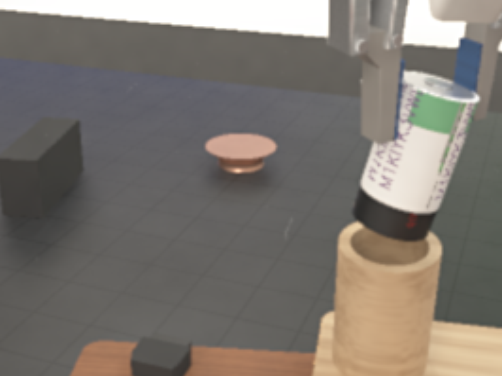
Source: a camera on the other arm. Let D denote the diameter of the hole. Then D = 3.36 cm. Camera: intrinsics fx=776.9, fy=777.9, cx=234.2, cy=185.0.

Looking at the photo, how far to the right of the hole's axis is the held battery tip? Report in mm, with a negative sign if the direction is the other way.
-0.8
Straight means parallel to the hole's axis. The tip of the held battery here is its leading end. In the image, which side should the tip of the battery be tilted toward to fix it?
Right
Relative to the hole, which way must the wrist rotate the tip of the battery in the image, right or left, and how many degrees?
Right, 13 degrees
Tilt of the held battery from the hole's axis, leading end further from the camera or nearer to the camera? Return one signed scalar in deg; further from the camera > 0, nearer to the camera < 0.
-7
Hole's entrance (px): (389,243)
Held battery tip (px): (389,222)
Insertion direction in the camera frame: [0.01, 0.88, 0.47]
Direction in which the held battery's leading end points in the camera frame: [-0.23, 0.89, 0.39]
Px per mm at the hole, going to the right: 2.4
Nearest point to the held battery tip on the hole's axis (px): (391,220)
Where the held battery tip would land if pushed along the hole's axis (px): (387,246)
